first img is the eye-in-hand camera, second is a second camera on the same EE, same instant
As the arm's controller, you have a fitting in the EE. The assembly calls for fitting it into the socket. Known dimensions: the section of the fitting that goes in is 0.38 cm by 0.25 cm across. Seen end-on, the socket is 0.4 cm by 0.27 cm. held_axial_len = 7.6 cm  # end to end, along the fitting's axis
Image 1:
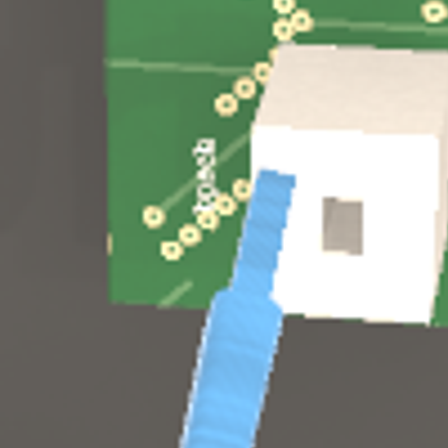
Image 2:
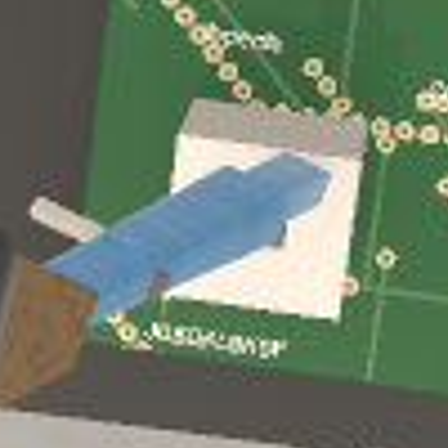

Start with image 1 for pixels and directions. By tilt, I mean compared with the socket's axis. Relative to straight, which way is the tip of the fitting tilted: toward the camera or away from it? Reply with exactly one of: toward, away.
toward
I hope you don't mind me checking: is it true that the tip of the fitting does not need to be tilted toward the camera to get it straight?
Yes
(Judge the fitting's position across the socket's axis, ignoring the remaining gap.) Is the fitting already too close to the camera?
Yes
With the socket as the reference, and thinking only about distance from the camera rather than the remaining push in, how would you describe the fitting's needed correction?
Further from the camera
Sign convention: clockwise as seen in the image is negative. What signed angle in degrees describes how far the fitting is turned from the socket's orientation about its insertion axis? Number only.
-13
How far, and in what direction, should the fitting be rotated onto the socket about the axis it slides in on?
13 degrees counterclockwise
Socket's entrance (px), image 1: (342, 226)
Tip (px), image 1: (272, 191)
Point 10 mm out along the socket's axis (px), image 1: (323, 296)
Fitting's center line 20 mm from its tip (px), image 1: (224, 407)
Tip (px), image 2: (303, 177)
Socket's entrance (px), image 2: (258, 227)
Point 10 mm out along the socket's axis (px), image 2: (248, 260)
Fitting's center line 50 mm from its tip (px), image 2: (26, 314)
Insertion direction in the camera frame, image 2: [0.02, -0.26, 0.97]
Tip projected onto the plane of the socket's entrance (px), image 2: (304, 173)
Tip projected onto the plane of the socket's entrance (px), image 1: (274, 182)
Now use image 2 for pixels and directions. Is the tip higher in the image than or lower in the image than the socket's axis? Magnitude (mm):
Higher, 4.1 mm
